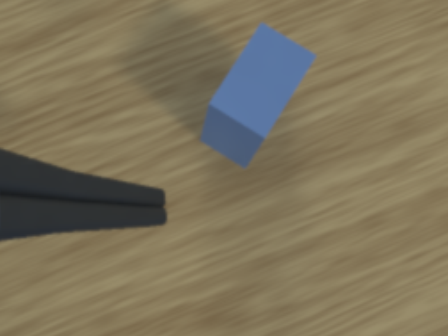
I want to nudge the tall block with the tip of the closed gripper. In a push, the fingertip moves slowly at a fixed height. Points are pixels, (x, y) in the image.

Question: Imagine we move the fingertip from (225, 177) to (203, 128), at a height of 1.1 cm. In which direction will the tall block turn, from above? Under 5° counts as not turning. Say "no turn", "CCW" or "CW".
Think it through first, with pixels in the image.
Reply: In the image, it goes mostly up.
The center of mass is at (252, 102). Projected to the push's height, it's at (246, 116).
The push's line passes left of the center of mass.
Pushing up, left of the center of mass, turns it clockwise.
Answer: CW
